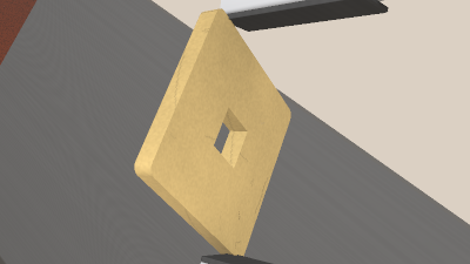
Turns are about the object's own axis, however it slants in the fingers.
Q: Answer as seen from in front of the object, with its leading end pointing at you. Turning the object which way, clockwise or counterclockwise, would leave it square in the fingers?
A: Clockwise
